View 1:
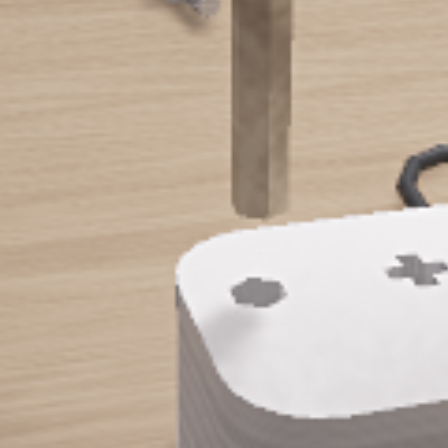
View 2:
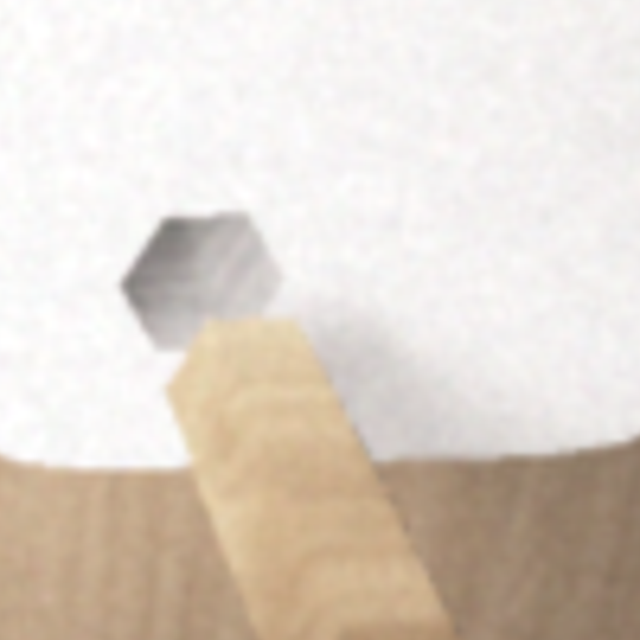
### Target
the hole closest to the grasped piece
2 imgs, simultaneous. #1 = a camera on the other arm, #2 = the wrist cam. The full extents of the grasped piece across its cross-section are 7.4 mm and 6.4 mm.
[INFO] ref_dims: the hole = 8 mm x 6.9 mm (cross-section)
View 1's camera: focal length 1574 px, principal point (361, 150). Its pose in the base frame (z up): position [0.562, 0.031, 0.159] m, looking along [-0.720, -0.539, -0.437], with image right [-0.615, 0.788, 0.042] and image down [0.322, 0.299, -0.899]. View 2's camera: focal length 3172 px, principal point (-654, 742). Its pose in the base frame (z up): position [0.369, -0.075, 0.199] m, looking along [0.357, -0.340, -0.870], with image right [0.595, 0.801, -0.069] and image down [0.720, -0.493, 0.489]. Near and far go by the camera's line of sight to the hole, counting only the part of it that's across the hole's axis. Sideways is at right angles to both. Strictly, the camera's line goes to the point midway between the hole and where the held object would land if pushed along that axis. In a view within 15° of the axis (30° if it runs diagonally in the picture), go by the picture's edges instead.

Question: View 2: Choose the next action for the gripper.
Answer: It's lined up and straight, so slide it straight in.
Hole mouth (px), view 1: (258, 292)
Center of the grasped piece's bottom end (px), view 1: (259, 206)
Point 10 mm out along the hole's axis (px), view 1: (259, 224)
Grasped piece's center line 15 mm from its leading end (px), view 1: (260, 97)
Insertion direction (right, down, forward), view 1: [-0.04, 0.90, 0.44]
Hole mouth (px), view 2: (201, 282)
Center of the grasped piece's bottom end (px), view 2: (247, 386)
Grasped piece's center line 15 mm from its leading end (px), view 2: (313, 533)
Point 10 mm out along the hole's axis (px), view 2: (238, 363)
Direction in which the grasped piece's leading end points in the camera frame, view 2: [0.07, -0.49, 0.87]
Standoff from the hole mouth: 13 mm
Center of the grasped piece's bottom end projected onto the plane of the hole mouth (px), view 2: (200, 282)
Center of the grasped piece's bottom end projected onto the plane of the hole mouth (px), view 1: (258, 292)
